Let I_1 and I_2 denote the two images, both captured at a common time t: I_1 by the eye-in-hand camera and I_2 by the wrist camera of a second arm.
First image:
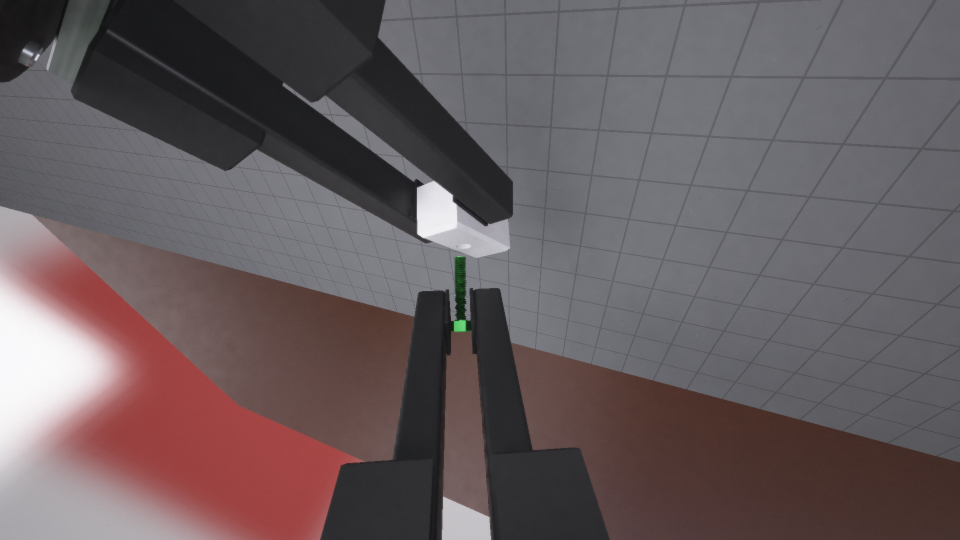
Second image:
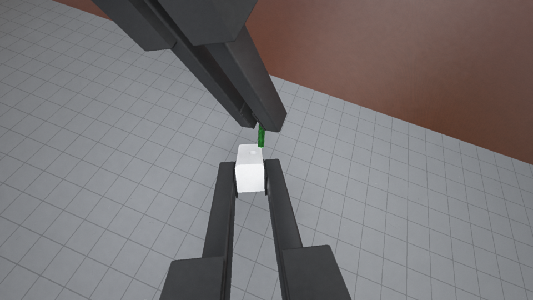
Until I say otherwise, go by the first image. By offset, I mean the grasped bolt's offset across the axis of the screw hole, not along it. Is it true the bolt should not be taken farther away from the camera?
Yes
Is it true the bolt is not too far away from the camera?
No
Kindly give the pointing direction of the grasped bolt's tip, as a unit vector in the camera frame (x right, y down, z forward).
[-0.02, -0.99, 0.14]
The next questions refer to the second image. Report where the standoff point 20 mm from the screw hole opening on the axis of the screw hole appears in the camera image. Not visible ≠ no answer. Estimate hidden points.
[251, 129]
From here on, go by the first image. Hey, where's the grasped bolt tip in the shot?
[460, 257]
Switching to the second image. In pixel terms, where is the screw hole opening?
[252, 152]
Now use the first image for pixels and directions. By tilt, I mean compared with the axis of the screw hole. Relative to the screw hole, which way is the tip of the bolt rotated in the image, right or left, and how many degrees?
Right, 1.7 degrees
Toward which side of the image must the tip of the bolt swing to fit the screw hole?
Left
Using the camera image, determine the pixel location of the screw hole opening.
[463, 246]
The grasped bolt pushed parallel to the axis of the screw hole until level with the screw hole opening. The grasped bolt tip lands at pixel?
[459, 252]
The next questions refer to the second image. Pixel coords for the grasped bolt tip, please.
[260, 146]
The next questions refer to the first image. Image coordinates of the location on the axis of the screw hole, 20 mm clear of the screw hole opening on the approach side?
[465, 288]
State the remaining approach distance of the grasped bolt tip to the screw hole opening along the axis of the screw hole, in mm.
2.3 mm
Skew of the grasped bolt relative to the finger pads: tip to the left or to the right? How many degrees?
1.7° right
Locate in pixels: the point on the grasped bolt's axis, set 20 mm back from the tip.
[460, 298]
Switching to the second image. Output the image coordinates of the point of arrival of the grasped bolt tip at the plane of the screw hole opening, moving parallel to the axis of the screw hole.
[260, 149]
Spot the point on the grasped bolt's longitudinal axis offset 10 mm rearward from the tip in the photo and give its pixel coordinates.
[261, 135]
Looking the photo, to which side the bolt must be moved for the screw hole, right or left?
Left
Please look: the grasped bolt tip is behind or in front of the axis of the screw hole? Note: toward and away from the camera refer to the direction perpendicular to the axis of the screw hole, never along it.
behind
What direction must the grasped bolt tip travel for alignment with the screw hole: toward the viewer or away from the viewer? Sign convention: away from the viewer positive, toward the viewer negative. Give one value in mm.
-7.0
